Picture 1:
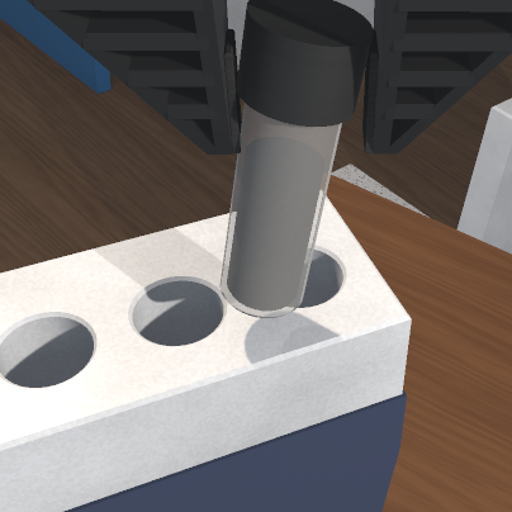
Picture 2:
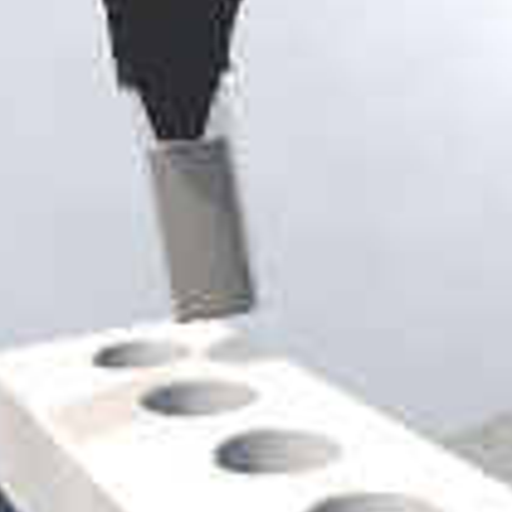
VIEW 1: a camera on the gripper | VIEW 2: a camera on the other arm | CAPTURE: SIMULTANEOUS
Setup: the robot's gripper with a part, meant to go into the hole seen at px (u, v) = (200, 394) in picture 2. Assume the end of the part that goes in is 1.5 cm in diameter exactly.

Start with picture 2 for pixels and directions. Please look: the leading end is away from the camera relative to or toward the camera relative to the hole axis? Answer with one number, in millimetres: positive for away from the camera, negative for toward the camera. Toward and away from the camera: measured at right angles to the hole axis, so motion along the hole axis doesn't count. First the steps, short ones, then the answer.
Picture 2: leading end at (217, 314), hole at (200, 394)
Picture 1: leading end at (261, 293), hole at (177, 309)
Let g be the gap along the axis, d the offset away from picture 2's camera, and s the offset to the right in picture 2
s ≈ 3.4 mm
In picture 2 it looks 12.9 mm out along the axis: 0.94 g + 0.35 d = 12.9
In picture 1 it looks 15.1 mm across the axis (right is positive): 0.97 d - 0.22 s = 15.1
Solving: g = 7.6 mm, d = 16.3 mm
Answer: 16.3

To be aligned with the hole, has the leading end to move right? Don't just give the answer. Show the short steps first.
Leading end at (217, 314), hole at (200, 394)
Gap along the axis ≈ 7.8 mm
Pushed straight in, it lands at (220, 359)
Its miss has a component of 22.0 px right
Scale that way ≈ 6.37 px/mm
Offset = 22.0 / 6.37 = 3.5 mm
Answer: no

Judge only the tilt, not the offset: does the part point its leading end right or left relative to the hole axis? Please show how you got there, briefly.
Leading end at (217, 314)
20 mm back along its center line: (195, 192)
If it were straight, that would be at (209, 193)
The difference has a component of 13.2 px left
At about 6.33 px/mm, that's 13.2 / 6.33 = 2.1 mm
Its back end leans asin(2.1 / 20) = 6° that way, so its leading end points right
Answer: right

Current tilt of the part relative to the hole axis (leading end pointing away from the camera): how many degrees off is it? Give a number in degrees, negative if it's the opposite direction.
-10
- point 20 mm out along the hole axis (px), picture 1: (163, 228)
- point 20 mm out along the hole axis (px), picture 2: (191, 267)
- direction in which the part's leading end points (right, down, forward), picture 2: [0.17, 0.98, 0.12]
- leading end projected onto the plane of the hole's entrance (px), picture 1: (263, 323)

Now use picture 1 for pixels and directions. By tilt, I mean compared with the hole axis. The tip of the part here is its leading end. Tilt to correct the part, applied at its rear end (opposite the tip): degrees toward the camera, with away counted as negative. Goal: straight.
4°

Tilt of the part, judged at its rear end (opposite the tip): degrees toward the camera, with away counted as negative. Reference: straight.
-4°
